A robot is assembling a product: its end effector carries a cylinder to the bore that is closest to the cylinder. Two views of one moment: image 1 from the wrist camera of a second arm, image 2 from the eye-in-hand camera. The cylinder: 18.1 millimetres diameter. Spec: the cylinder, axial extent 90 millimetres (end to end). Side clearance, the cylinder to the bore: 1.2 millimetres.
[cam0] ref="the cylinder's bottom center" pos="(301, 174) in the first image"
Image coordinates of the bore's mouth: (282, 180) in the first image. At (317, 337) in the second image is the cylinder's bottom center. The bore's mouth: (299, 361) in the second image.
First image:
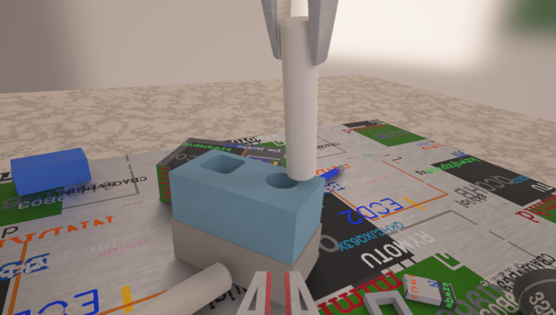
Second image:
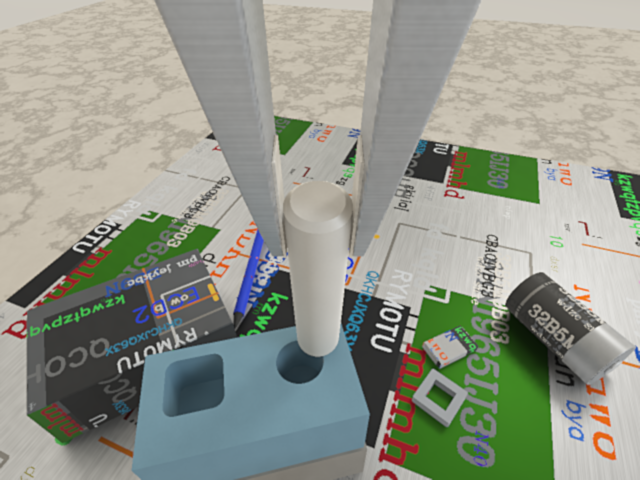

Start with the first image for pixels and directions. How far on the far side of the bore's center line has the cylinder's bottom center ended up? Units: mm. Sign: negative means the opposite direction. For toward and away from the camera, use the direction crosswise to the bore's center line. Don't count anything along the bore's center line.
3
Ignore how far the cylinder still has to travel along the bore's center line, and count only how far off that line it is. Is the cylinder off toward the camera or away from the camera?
away from the camera
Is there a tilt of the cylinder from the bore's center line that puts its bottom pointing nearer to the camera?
No
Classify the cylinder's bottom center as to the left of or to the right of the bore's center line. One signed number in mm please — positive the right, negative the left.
12
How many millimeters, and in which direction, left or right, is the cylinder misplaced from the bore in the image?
12 mm, right
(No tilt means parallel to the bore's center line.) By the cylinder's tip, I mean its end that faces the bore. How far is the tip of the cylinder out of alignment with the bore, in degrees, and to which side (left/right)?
5 degrees, right
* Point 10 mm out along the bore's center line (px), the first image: (283, 165)
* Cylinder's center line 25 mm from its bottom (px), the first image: (300, 139)
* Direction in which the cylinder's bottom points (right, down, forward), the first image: [0.05, 0.84, 0.54]
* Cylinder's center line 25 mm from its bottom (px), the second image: (317, 312)
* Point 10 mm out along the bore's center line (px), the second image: (298, 348)
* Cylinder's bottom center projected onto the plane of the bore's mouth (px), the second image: (318, 342)
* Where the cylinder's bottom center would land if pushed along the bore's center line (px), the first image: (300, 179)
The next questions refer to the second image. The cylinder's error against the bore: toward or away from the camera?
Away
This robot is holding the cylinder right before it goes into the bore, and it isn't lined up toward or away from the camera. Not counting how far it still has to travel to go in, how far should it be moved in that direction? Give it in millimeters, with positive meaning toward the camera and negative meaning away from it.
+8 mm
